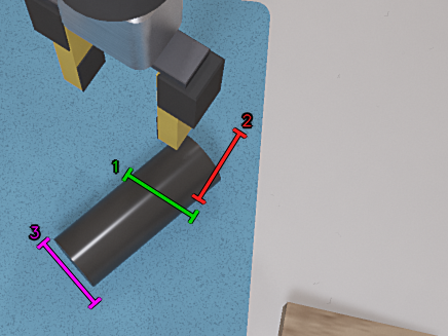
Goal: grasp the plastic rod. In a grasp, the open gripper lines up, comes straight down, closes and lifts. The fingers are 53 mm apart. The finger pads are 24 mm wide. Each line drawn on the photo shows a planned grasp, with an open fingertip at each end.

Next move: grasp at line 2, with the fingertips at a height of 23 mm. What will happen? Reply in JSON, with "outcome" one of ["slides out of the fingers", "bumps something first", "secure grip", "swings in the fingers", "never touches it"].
{"outcome": "bumps something first"}
